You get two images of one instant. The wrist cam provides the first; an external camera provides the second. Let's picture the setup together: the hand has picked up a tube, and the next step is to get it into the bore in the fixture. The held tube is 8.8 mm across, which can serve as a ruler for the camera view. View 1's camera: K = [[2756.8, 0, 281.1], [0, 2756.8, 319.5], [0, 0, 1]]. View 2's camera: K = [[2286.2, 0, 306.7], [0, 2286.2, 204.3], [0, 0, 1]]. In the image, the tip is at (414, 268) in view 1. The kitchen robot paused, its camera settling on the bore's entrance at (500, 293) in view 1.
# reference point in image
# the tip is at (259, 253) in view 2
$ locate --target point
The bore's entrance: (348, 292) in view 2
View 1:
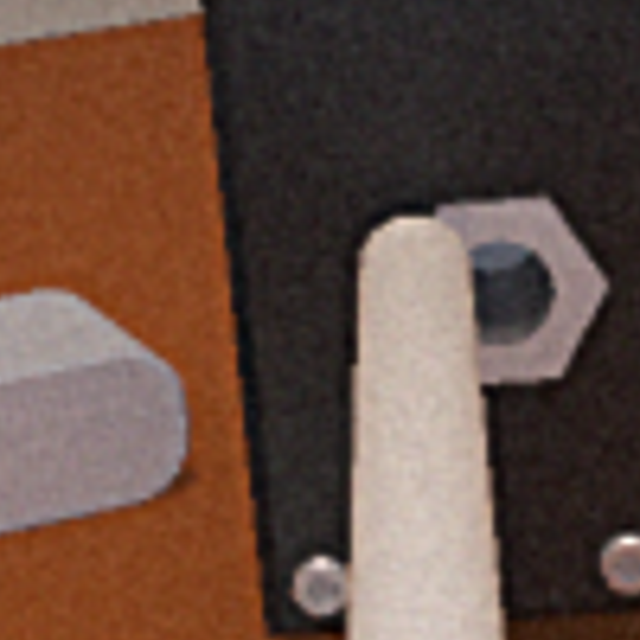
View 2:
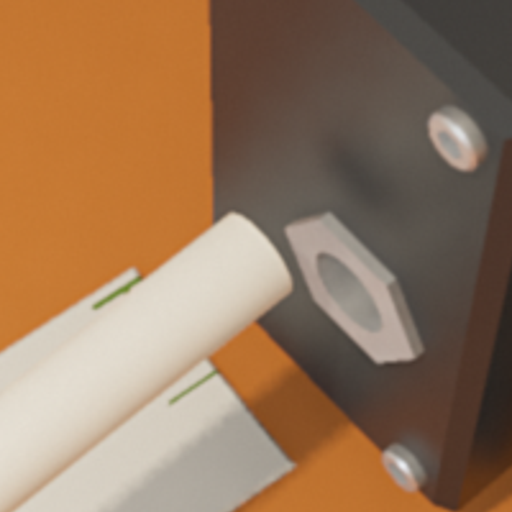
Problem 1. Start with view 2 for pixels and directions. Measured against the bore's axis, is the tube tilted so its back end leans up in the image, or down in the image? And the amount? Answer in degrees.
Down, 1 degree
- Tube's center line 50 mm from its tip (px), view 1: (421, 515)
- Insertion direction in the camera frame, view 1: [0.04, -0.29, 0.96]
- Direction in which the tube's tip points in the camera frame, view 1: [0.04, -0.33, 0.94]
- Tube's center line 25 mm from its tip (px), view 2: (39, 426)
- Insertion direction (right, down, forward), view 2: [0.75, -0.57, 0.35]
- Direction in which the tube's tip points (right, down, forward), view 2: [0.75, -0.59, 0.31]
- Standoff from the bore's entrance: 4.9 mm
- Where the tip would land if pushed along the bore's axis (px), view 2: (300, 221)
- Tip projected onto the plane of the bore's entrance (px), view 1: (414, 252)
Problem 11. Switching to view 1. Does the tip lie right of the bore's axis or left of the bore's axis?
Left
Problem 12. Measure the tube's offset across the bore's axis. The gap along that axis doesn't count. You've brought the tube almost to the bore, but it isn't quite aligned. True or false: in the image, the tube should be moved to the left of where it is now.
False
